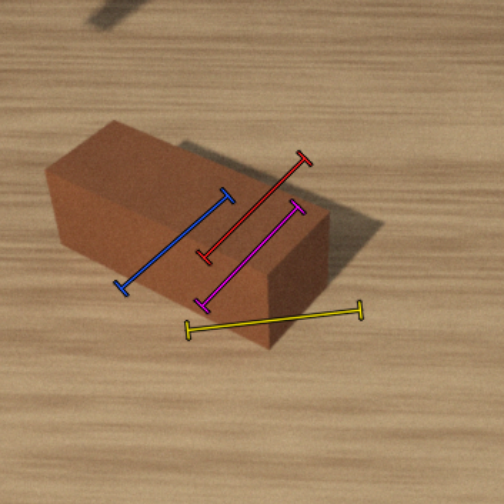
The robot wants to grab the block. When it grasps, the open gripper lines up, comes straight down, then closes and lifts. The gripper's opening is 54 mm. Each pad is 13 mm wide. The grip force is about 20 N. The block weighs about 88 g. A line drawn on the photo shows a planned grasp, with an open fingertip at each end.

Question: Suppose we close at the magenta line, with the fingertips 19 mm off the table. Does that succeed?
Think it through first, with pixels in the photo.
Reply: Open fingertips: [202, 306] and [297, 206]
Way in: clear.
The fingers overlap it by 14 mm from their tips.
Width at the pads: 33 mm
Once gripped, the pads press on it head-on.
Weight: about 88 g
Center of mass: [187, 228], 26 mm horizontally from the middle of where it's gripped
The pads can hold that.
Answer: Yes
